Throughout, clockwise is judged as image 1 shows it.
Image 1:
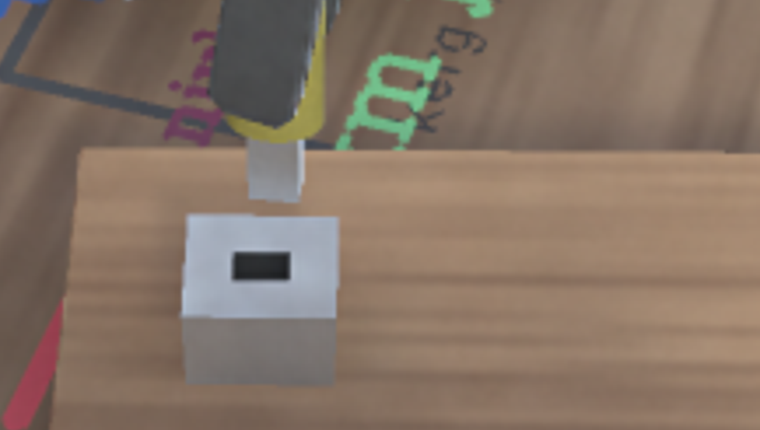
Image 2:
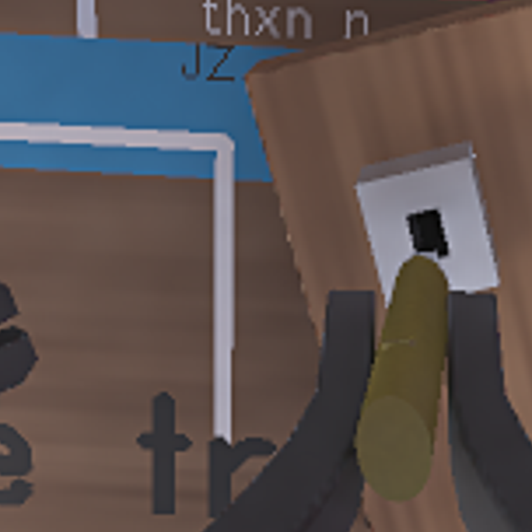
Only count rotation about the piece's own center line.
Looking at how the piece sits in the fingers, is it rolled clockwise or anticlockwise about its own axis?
anticlockwise
